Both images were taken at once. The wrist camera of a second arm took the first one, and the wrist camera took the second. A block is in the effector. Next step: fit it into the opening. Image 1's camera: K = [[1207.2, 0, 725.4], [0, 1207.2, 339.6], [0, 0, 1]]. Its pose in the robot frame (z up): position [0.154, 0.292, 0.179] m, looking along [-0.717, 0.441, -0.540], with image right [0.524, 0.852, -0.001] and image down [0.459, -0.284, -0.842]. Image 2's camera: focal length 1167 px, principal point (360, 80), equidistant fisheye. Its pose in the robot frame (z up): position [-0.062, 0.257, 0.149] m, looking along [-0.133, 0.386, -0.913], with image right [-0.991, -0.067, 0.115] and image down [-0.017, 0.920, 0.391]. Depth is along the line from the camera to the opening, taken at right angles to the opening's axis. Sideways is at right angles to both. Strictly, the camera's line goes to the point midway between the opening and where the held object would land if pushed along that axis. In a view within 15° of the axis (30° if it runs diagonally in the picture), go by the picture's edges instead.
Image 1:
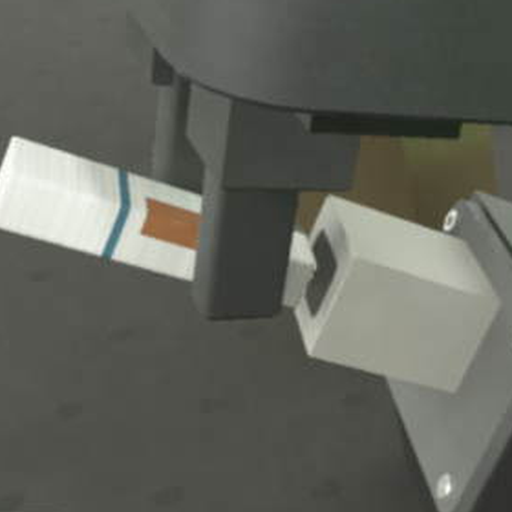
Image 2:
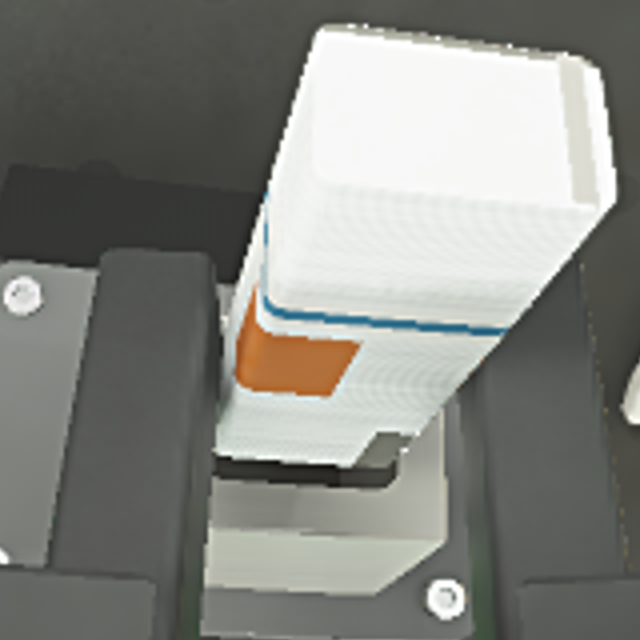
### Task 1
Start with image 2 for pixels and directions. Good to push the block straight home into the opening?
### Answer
Yes. It's lined up and straight, so push it straight in.
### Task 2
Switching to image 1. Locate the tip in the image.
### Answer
(299, 268)
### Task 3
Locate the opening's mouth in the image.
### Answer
(317, 272)
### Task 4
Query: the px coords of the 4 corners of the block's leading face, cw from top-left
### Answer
(303, 226), (317, 265), (295, 312), (282, 271)
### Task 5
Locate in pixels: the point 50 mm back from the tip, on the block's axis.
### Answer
(24, 186)
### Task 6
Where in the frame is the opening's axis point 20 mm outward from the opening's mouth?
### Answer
(218, 242)
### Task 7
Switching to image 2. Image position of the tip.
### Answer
(304, 409)
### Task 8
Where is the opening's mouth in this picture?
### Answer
(301, 423)
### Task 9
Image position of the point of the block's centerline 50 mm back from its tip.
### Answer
(449, 145)
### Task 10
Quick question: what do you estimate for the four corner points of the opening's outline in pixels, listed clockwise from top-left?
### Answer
(205, 355), (396, 372), (398, 491), (198, 477)
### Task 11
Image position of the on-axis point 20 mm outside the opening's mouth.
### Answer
(341, 353)
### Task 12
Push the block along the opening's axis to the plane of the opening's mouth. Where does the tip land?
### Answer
(298, 421)
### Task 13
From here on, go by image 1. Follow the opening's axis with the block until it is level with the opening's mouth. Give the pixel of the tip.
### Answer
(317, 274)
